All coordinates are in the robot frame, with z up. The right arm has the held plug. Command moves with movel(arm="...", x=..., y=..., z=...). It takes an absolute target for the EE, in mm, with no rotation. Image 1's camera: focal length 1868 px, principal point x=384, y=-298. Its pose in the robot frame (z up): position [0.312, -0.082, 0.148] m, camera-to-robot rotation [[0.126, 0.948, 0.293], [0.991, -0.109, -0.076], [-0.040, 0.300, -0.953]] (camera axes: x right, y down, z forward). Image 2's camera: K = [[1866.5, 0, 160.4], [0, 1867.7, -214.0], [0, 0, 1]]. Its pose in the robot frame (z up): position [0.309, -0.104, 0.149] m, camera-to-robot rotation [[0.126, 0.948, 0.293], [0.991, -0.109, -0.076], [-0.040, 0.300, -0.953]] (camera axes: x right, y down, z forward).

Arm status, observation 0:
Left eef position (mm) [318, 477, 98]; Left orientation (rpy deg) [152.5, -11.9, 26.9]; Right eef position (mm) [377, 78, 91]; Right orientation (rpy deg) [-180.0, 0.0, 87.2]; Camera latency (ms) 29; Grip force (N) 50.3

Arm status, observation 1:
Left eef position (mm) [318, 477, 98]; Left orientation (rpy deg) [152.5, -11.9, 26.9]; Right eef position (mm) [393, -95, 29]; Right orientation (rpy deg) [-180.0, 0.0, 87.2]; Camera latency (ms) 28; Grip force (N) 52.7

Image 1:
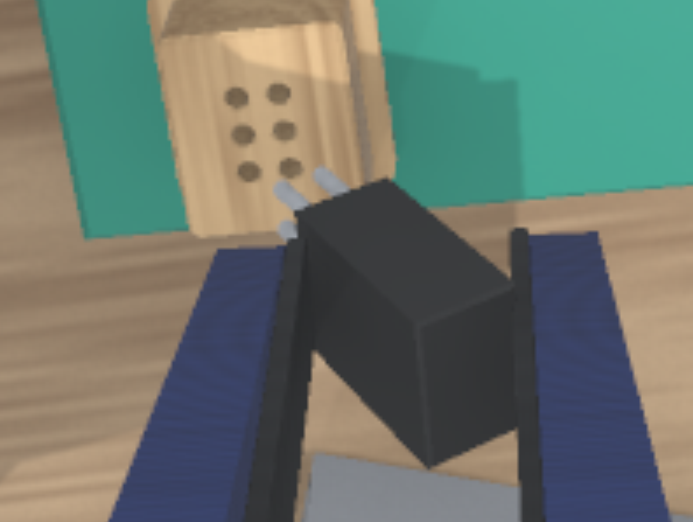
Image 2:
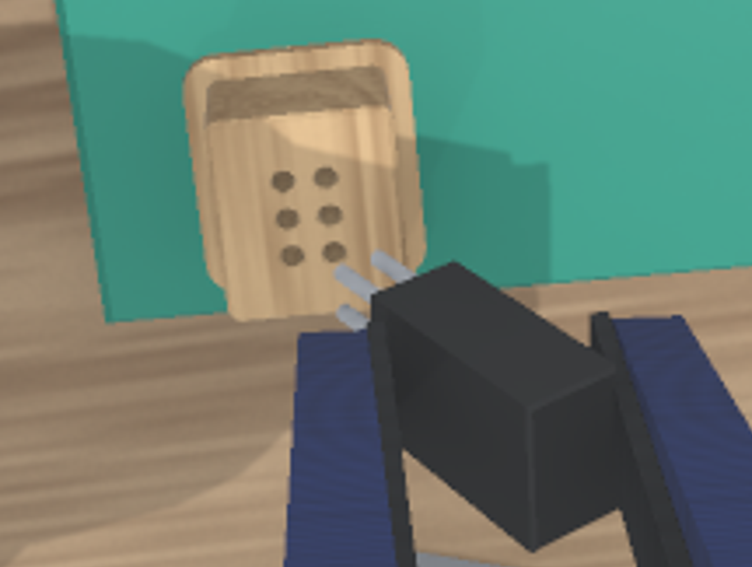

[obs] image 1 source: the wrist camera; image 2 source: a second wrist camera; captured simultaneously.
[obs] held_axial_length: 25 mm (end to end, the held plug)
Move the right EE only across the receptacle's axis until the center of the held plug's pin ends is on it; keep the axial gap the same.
movel(arm="right", x=389, y=-99, z=29)
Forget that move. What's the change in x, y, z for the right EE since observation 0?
[16, -173, -62]
